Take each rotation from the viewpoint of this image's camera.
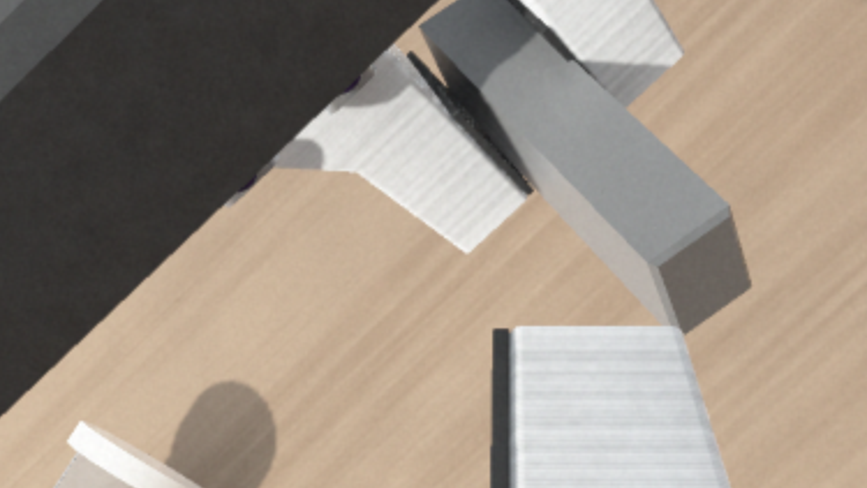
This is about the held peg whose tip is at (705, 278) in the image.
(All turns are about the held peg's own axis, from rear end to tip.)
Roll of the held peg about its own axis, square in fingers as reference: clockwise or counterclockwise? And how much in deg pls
14 degrees clockwise
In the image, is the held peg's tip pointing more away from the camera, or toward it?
toward
